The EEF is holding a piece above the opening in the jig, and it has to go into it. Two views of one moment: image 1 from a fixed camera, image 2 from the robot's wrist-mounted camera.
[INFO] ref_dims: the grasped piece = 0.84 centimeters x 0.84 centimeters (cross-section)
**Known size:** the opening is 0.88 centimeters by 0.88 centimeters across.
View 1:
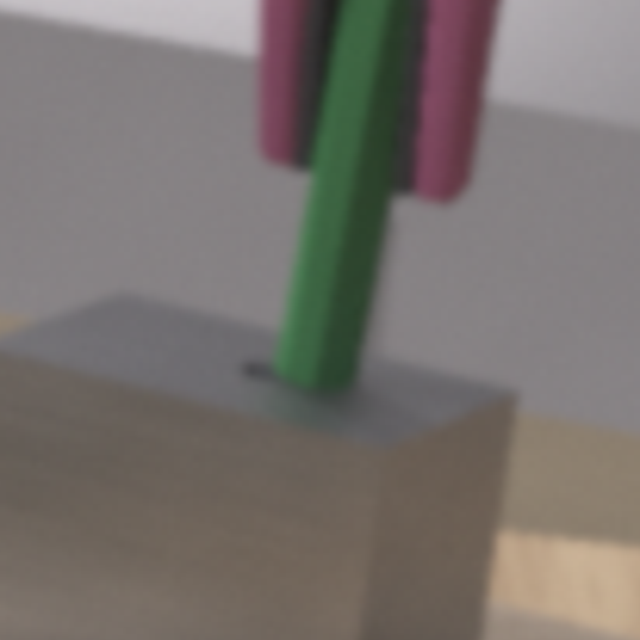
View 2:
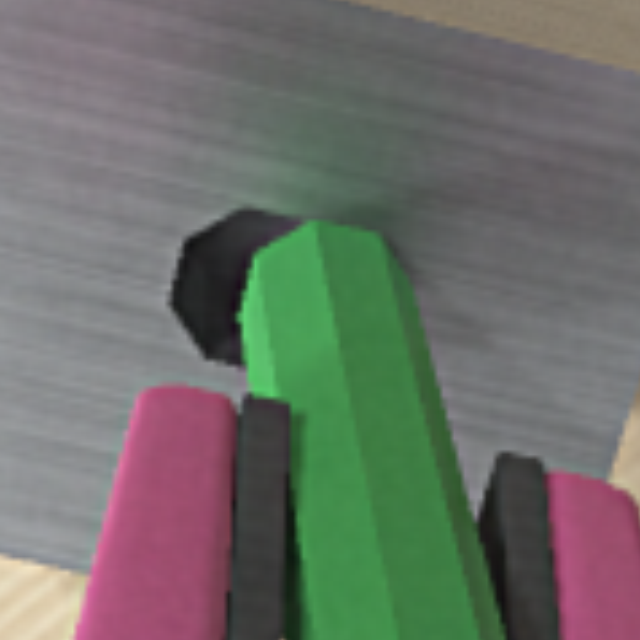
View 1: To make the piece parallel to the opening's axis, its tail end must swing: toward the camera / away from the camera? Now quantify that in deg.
away, 2°
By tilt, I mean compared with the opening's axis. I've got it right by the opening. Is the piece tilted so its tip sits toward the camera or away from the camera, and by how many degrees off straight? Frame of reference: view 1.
Tip away from the camera, 2°
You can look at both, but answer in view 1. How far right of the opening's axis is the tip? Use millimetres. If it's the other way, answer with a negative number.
3.4
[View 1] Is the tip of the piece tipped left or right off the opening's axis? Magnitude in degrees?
left, 3°
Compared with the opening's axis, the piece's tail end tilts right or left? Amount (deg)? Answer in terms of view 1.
right, 3°
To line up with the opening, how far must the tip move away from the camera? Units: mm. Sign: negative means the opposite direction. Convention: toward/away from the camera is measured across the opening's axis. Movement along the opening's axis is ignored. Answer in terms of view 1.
1.0
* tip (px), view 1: (315, 376)
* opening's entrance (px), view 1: (283, 373)
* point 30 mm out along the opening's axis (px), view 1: (319, 106)
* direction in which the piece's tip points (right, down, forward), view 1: [-0.21, 0.94, 0.28]
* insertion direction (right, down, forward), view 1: [-0.16, 0.95, 0.26]
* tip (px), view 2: (326, 300)
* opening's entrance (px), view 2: (257, 291)
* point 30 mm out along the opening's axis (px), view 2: (256, 527)
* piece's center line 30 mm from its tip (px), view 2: (375, 549)
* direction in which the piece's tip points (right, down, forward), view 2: [-0.11, -0.42, 0.90]
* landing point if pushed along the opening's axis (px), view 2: (326, 298)
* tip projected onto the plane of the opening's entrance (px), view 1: (314, 380)
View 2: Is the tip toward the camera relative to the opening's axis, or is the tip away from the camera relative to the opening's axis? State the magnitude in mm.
away, 0.5 mm
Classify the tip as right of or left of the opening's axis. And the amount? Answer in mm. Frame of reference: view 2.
right, 3.6 mm
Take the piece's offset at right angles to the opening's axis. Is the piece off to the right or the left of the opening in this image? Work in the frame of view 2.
The right
